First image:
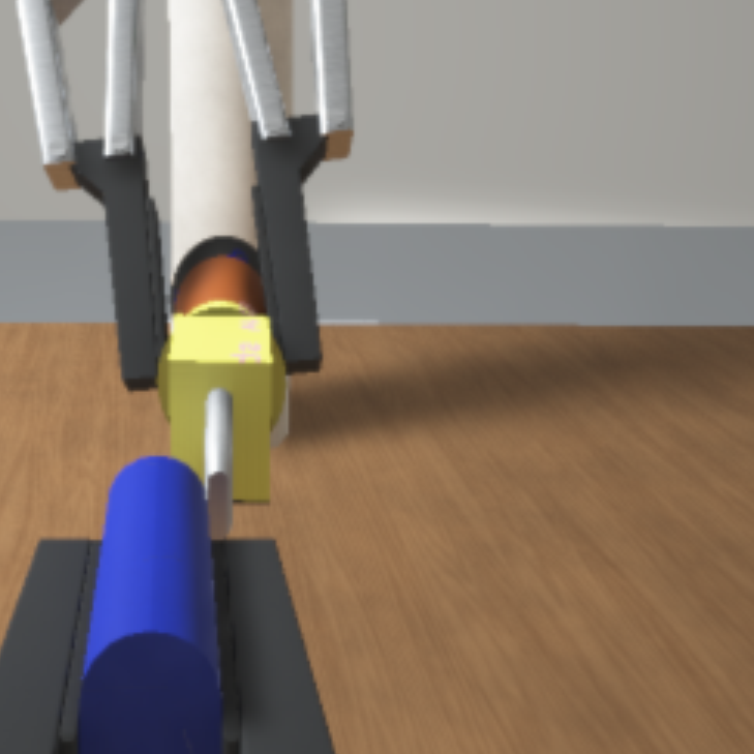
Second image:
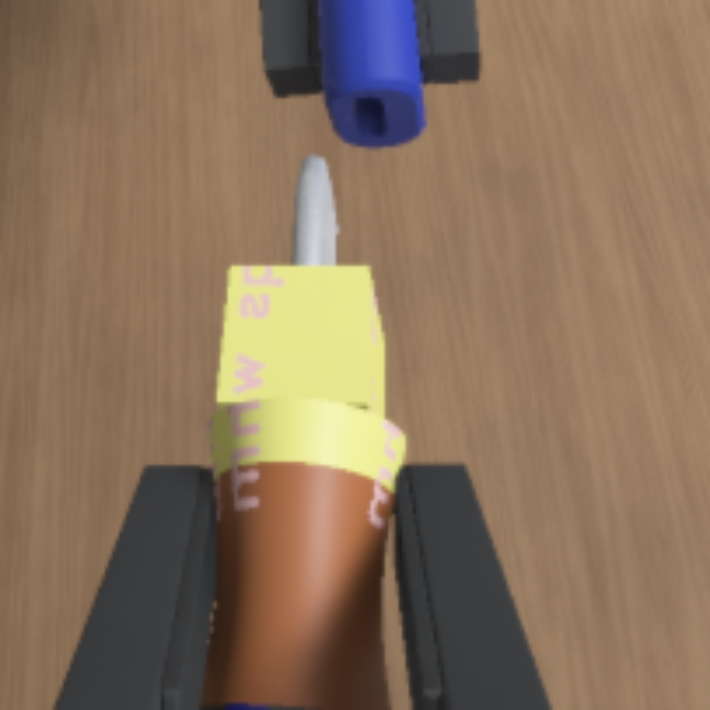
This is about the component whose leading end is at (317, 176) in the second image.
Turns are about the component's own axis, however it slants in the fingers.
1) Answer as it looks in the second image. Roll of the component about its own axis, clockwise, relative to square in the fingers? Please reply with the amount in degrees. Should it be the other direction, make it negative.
-6
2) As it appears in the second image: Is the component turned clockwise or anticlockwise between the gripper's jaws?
Anticlockwise
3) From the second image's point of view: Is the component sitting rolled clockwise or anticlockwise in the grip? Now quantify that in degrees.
6 deg anticlockwise
